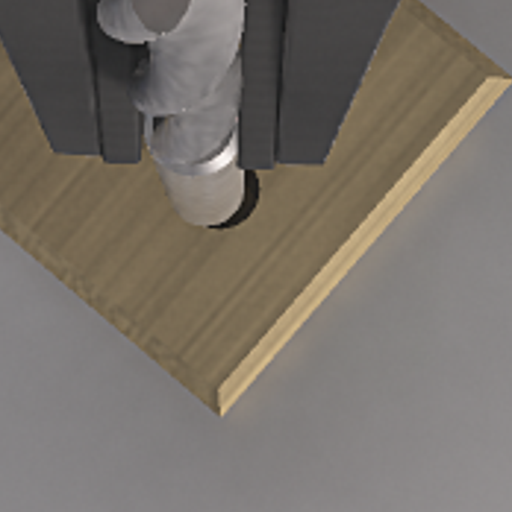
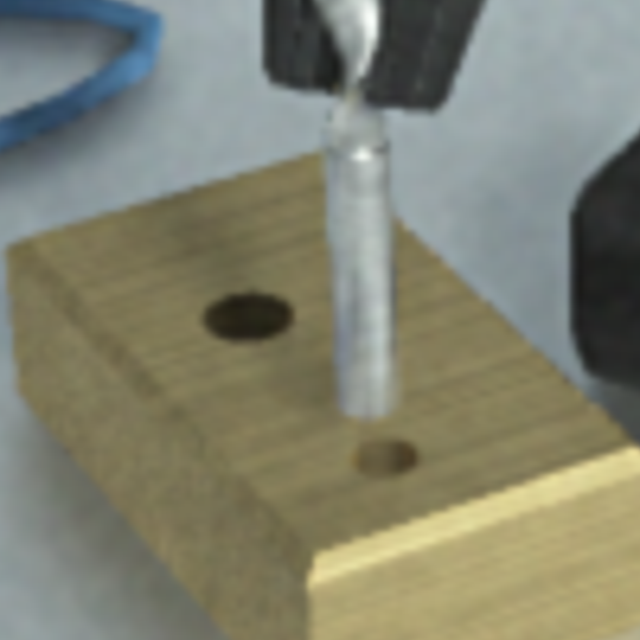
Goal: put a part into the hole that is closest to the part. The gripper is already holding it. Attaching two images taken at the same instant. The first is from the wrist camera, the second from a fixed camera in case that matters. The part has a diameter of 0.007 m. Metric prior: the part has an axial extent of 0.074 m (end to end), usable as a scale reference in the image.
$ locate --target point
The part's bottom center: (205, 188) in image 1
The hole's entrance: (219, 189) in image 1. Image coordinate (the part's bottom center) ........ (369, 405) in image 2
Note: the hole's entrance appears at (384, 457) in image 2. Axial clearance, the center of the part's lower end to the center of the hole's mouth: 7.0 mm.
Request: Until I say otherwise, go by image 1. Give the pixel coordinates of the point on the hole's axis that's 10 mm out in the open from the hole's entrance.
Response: (217, 174)
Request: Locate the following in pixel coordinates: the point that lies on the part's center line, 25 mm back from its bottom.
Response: (197, 144)
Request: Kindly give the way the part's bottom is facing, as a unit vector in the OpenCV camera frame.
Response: [0.08, 0.00, 1.00]
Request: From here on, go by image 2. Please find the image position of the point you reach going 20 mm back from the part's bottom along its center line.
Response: (361, 248)
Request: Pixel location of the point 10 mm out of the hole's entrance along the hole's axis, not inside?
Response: (380, 380)
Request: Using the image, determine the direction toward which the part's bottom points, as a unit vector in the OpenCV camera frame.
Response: [0.02, 0.88, 0.48]
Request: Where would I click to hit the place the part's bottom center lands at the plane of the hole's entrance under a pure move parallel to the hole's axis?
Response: (371, 460)
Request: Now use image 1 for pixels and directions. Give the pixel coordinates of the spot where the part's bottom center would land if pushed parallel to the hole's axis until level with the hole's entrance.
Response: (207, 198)
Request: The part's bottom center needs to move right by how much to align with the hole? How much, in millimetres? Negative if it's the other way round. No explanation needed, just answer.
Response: 1
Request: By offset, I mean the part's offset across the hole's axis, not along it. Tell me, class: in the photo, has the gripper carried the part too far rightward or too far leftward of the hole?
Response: It has carried it too far leftward.
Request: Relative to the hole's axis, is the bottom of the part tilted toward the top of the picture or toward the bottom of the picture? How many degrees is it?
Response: 0°
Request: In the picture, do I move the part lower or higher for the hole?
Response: Move it higher in the picture.
